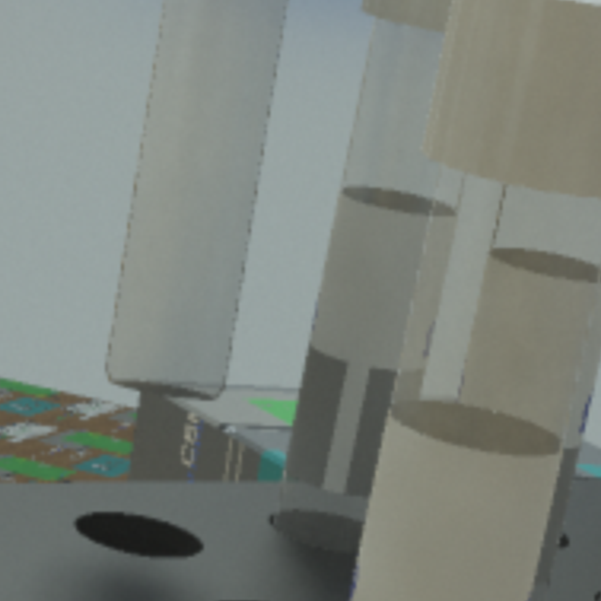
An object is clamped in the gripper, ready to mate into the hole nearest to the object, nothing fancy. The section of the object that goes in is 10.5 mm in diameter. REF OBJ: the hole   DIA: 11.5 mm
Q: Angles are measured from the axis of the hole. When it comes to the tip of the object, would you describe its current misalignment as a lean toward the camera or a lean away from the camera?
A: Toward
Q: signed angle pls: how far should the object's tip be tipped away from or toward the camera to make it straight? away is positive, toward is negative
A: +9°
